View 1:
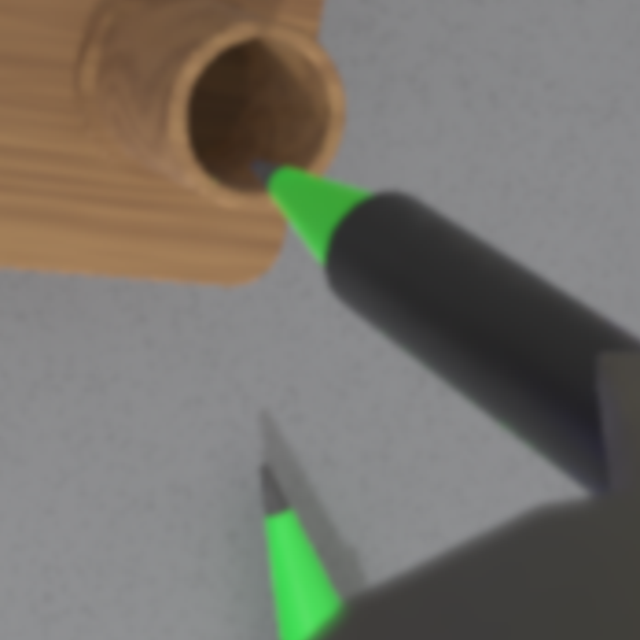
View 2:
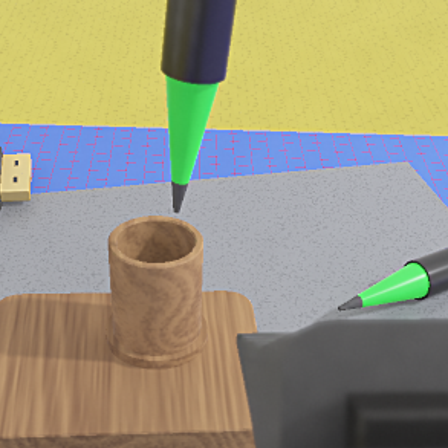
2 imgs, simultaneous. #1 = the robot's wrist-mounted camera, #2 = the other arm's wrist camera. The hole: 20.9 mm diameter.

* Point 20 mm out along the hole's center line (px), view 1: [324, 141]
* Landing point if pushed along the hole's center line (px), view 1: [224, 151]
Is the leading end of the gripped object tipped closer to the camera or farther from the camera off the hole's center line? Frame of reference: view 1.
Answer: Closer
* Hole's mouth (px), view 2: [155, 239]
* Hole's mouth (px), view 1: [260, 116]
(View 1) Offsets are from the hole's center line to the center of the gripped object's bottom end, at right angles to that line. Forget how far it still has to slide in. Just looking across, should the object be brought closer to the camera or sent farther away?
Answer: farther away
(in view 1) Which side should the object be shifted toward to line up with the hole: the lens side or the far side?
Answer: the far side
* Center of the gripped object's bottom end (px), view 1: [257, 165]
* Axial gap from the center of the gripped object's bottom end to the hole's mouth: 10.9 mm
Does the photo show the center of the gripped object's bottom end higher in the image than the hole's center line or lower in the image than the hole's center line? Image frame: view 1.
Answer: Lower
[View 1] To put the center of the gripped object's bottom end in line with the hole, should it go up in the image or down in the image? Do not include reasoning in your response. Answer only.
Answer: Up
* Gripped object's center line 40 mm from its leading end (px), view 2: [195, 49]
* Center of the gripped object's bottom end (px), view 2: [176, 211]
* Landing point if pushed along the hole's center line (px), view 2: [176, 248]
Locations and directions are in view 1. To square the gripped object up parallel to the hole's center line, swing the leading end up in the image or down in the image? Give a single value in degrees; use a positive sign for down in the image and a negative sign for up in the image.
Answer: +5
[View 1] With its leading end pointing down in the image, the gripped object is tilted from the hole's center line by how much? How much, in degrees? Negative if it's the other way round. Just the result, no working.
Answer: -5
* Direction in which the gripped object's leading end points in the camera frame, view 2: [-0.13, 0.76, 0.64]
